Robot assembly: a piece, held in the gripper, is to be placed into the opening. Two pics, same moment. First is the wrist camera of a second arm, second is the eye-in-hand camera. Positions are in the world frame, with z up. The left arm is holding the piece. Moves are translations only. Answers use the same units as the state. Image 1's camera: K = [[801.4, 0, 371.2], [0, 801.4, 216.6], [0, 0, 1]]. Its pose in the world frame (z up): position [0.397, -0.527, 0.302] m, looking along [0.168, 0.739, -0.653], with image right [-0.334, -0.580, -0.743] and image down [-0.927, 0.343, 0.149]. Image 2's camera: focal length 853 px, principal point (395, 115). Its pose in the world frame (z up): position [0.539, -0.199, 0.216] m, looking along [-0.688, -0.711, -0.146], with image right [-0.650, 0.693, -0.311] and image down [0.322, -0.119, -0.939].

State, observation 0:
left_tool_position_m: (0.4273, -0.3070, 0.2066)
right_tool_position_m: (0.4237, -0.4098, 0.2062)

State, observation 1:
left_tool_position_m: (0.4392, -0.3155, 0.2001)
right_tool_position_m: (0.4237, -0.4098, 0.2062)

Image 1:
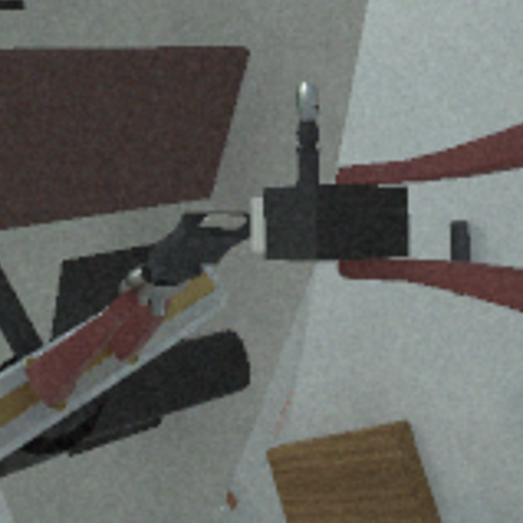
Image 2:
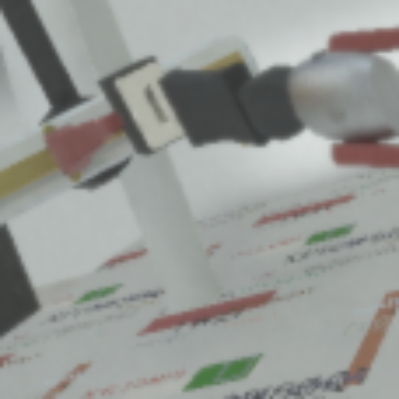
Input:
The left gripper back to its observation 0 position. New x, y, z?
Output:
(0.4273, -0.3070, 0.2066)
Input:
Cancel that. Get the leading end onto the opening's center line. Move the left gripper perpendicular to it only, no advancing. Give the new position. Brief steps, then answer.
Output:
Now at (0.4392, -0.3155, 0.2001)
Move by (-0.0016, 0.0006, 0.0004)
x: 0.4392 - 0.0016 = 0.4376
y: -0.3155 + 0.0006 = -0.3149
z: 0.2001 + 0.0004 = 0.2005
So: (0.4376, -0.3149, 0.2005)
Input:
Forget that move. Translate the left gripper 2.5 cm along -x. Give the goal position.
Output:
(0.4142, -0.3155, 0.2001)
